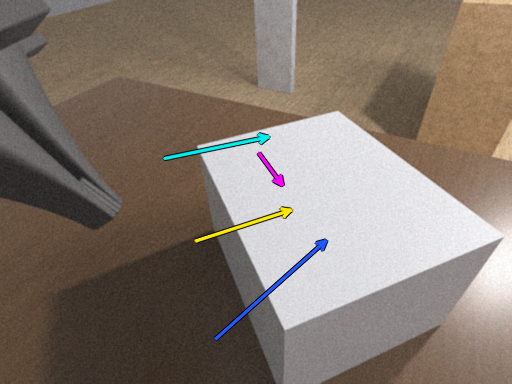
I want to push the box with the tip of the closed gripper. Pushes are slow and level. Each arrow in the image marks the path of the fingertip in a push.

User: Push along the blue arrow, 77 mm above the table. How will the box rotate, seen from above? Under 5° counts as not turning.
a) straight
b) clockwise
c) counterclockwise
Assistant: c

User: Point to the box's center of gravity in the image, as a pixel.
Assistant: (315, 231)
